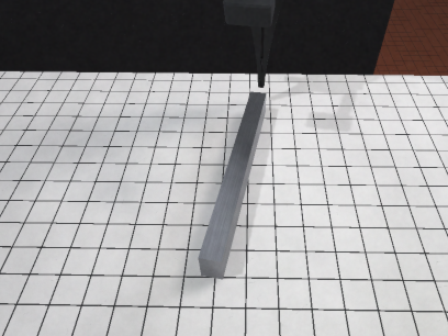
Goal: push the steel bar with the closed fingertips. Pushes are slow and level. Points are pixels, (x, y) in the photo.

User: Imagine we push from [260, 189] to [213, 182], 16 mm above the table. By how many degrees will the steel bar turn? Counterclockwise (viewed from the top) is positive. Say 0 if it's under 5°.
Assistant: -17
